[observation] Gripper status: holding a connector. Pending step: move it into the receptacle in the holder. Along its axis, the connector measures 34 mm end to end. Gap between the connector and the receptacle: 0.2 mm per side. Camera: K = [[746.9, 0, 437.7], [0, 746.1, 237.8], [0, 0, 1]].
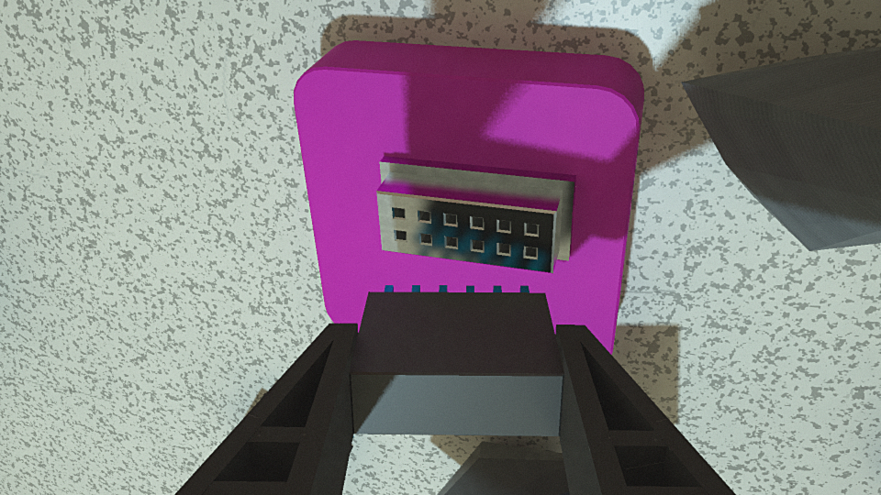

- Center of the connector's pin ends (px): x=456, y=300
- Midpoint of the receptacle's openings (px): x=463, y=233
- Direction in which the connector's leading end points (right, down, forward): [0.02, -0.39, 0.92]
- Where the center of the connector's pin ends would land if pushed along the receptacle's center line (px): x=463, y=283
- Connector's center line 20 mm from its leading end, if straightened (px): x=425, y=372
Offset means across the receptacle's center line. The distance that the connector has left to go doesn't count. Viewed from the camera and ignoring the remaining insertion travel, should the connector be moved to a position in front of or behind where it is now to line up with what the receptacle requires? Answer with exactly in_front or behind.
in_front
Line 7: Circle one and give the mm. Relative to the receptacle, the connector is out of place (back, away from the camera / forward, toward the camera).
Back, away from the camera, 11.2 mm
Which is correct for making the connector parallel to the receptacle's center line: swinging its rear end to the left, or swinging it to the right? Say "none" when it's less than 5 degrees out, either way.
Left
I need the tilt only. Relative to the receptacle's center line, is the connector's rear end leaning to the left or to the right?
Right
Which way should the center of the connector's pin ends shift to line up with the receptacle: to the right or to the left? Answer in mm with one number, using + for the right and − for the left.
-4.0
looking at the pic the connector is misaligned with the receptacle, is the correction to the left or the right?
to the left
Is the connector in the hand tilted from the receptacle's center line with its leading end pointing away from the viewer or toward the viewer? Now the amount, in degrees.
15 degrees away
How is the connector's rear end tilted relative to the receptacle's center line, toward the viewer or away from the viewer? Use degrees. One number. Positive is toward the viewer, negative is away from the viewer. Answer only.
15
